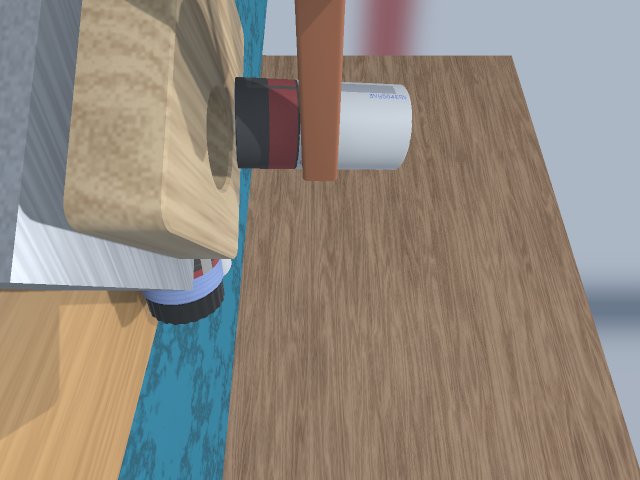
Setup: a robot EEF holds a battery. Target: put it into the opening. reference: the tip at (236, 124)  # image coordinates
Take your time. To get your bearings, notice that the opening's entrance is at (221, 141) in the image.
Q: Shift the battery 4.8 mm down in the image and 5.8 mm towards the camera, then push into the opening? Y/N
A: No. Swing the battery's tail end 10° towards the camera, pivoting on its tip. Then make that move, and push it straight in.

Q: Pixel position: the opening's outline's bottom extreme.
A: (224, 189)

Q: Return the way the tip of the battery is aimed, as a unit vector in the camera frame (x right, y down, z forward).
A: [-0.99, 0.02, -0.17]

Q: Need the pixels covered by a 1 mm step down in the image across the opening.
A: 3.6

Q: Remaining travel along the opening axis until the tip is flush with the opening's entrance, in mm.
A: 3.3 mm

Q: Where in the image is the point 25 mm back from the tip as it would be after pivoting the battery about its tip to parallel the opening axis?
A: (320, 124)

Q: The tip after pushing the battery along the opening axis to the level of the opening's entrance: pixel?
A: (224, 124)
